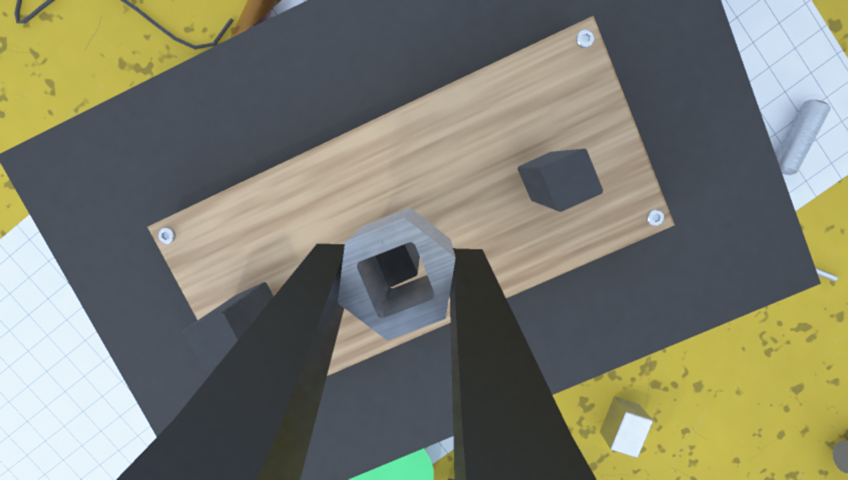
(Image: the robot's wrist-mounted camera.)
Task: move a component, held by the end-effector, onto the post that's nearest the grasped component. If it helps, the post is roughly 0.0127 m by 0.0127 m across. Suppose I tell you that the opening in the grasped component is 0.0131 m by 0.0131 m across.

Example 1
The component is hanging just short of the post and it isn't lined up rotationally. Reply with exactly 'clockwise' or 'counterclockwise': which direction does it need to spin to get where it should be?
counterclockwise

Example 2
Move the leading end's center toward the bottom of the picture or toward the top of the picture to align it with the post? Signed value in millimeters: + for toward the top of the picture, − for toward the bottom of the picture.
-2.0

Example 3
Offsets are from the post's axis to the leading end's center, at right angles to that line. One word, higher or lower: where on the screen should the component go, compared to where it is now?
lower
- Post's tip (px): [387, 263]
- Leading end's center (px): [403, 257]
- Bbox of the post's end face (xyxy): [355, 231, 419, 294]
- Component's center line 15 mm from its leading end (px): [399, 269]
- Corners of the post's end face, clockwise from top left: [355, 251], [398, 231], [419, 275], [375, 294]
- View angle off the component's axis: 11 degrees
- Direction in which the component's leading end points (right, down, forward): [0.02, -0.15, 0.99]
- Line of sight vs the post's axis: 12 degrees

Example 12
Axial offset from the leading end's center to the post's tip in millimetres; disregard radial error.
Hard to tell from nearly end-on: roughly 0 to 10 mm. A side view would help.
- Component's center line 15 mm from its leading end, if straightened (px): [399, 269]
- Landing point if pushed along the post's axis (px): [403, 256]
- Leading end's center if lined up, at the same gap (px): [386, 265]
